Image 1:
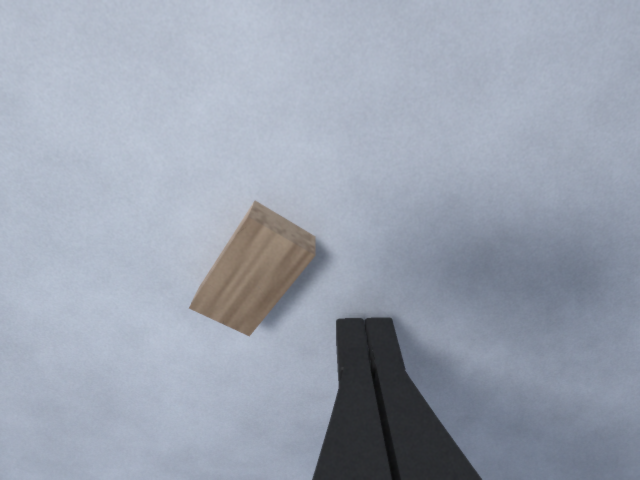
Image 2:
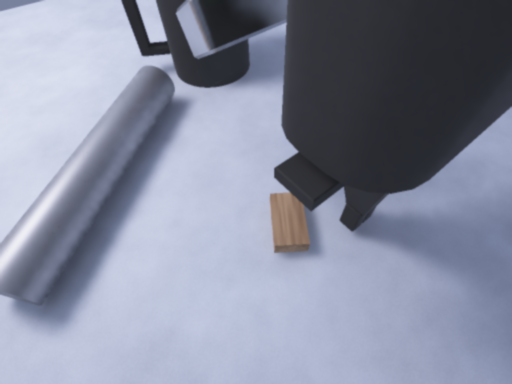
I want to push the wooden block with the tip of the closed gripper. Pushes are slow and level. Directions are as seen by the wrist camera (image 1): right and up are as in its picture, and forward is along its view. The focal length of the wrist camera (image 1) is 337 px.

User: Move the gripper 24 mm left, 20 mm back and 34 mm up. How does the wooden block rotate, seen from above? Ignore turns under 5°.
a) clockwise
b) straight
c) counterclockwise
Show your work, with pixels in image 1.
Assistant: The push goes from (363, 329) to (286, 229).
In image 1, it goes mostly up.
The center of mass is at (252, 272).
The push's line passes right of the center of mass.
Pushing up, right of the center of mass, turns it counterclockwise.
Answer: c
